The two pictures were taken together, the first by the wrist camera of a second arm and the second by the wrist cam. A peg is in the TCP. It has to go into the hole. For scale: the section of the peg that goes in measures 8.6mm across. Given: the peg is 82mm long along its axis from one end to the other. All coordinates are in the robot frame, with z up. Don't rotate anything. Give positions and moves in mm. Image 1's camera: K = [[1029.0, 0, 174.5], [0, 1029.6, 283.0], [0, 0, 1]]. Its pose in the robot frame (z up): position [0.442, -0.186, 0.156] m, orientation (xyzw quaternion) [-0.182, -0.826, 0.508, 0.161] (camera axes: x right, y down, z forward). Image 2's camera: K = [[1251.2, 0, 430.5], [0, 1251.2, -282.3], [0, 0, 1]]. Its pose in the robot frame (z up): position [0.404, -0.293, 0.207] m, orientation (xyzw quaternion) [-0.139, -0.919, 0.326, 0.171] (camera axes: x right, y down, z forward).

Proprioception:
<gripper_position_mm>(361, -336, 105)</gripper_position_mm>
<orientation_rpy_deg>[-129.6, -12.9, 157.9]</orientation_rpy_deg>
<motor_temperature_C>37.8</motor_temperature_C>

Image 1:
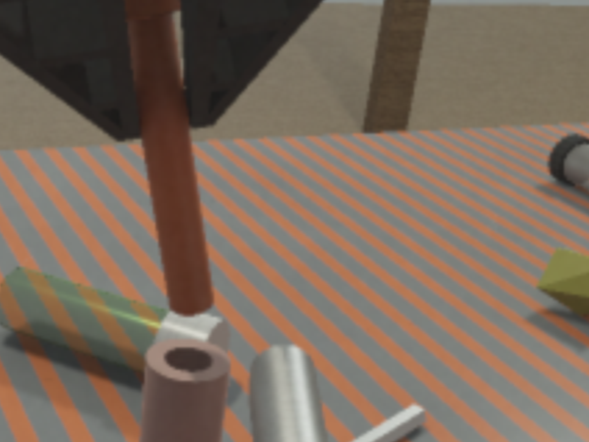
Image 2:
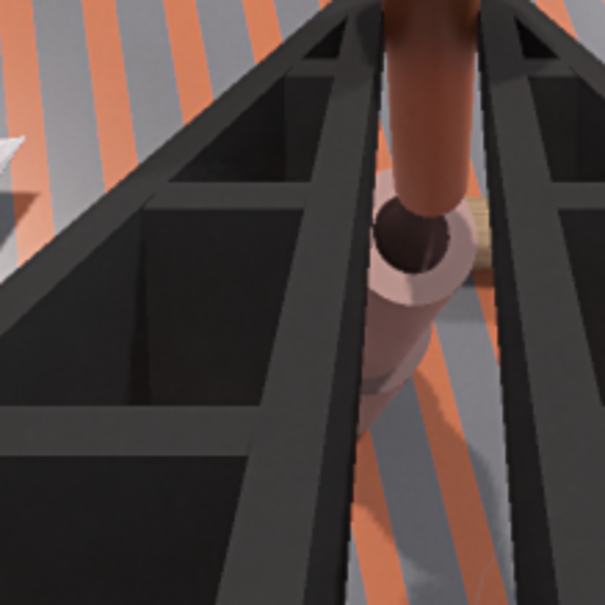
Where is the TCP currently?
(361, -336, 105)
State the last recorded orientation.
[-129.6, -12.9, 157.9]
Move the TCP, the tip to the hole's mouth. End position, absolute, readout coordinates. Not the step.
(362, -334, 95)
